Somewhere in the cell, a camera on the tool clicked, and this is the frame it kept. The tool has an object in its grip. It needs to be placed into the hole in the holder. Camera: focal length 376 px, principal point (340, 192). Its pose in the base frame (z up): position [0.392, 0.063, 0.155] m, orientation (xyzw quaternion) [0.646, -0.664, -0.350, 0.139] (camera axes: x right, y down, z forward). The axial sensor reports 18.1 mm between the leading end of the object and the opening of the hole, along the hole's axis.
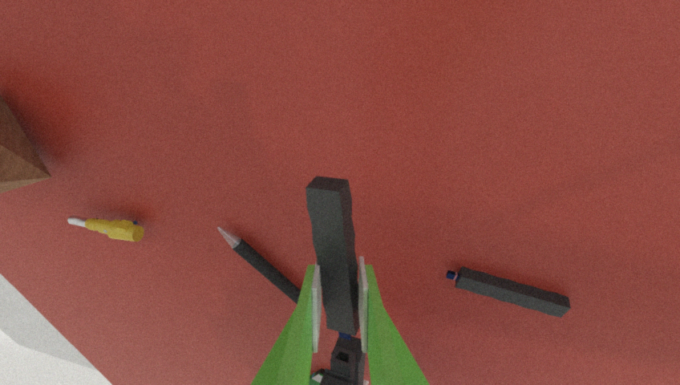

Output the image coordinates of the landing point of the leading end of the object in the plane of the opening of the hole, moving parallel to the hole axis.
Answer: (345, 358)
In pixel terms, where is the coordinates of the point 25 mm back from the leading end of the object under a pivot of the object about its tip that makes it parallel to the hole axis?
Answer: (346, 297)
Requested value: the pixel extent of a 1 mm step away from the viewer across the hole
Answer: 2.2
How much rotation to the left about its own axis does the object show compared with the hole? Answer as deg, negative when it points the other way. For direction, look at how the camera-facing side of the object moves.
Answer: 2.1
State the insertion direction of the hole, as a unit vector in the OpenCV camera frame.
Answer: [0.00, 0.79, 0.62]
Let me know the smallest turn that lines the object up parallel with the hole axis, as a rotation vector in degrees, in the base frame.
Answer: [-1, -6, -7]
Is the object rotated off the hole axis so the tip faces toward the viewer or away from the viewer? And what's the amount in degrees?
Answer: toward, 7.3°
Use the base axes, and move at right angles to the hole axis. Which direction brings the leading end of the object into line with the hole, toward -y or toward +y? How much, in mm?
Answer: +y, 1 mm
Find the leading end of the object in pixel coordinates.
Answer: (346, 335)
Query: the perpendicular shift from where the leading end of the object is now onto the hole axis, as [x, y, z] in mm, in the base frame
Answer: [0.1, 1.5, -0.7]
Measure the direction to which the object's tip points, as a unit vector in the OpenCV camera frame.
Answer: [0.09, 0.86, 0.51]
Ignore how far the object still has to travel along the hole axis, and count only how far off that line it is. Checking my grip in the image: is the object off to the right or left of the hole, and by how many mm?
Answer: Right, 1 mm
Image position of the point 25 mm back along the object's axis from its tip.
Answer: (340, 290)
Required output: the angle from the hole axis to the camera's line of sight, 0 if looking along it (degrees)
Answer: 28.3°
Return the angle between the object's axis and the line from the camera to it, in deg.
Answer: 38.6°
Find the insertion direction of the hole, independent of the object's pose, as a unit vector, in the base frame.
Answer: [-0.99, 0.11, 0.07]
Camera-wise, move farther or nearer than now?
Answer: Farther
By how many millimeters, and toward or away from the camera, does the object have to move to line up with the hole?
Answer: 1 mm away from the camera.
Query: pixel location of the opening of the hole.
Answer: (343, 356)
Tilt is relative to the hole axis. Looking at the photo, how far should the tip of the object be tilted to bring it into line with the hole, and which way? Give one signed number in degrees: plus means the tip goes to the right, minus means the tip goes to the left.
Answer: -5.4°
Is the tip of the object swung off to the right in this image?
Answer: Yes.
